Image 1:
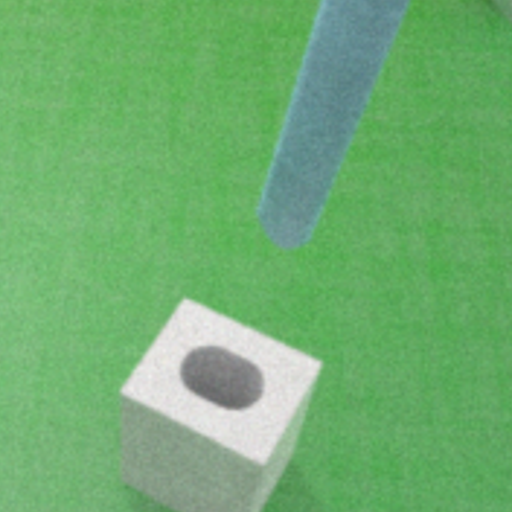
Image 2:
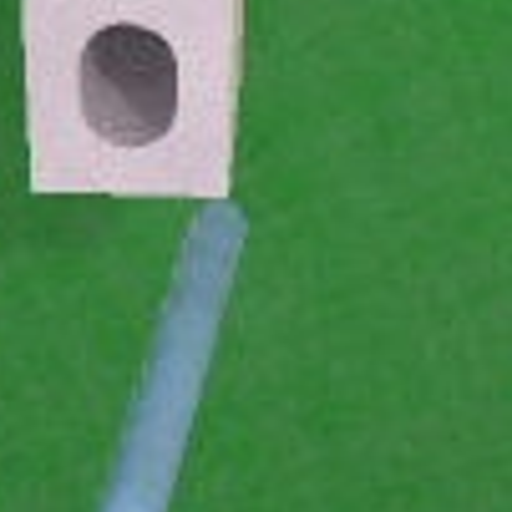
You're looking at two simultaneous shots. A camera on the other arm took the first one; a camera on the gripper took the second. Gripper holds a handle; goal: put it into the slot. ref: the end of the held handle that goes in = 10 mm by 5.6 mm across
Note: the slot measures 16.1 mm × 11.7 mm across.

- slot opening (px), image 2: [127, 87]
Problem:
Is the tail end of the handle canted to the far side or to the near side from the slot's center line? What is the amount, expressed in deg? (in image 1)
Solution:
near side, 9°
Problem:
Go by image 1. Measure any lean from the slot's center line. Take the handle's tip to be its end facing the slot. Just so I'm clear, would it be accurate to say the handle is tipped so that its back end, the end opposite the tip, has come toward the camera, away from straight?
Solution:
Yes
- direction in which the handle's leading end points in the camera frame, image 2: [0.23, -0.65, 0.72]
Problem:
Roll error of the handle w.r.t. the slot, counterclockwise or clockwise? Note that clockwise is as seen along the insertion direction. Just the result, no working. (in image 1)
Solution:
clockwise
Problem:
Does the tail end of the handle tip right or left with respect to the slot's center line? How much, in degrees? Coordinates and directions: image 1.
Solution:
right, 4°
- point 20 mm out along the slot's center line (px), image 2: [110, 165]
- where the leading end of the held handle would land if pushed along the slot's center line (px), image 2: [231, 100]
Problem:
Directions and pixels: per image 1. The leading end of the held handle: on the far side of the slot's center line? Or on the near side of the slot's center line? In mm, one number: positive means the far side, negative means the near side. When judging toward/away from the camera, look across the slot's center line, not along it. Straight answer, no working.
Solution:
11.2
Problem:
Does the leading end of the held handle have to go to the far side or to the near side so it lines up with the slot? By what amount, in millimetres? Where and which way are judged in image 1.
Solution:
near side, 11.2 mm
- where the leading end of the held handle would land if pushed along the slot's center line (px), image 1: [258, 332]
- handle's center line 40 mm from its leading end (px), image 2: [139, 482]
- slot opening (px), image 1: [222, 377]
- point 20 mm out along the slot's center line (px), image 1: [232, 314]
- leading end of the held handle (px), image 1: [279, 234]
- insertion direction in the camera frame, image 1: [0.01, 0.55, 0.83]
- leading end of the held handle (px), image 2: [218, 219]
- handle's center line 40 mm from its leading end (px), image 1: [338, 72]
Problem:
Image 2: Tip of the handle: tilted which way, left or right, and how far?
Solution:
6° to the right
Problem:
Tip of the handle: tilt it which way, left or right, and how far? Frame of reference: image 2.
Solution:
6° to the left
